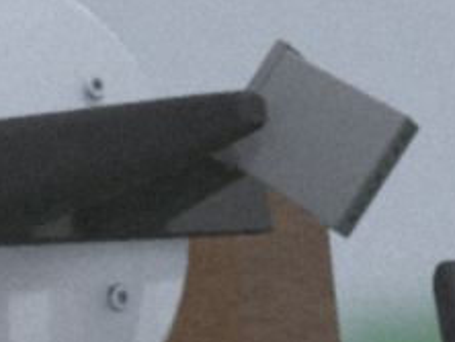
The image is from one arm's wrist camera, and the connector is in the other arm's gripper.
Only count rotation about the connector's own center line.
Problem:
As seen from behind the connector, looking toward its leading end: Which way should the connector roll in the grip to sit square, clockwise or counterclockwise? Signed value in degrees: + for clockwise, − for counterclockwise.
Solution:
19
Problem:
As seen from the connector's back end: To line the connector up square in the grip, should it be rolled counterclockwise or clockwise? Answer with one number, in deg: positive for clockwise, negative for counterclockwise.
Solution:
19
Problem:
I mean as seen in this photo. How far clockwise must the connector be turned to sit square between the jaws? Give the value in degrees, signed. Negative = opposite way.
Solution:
-19
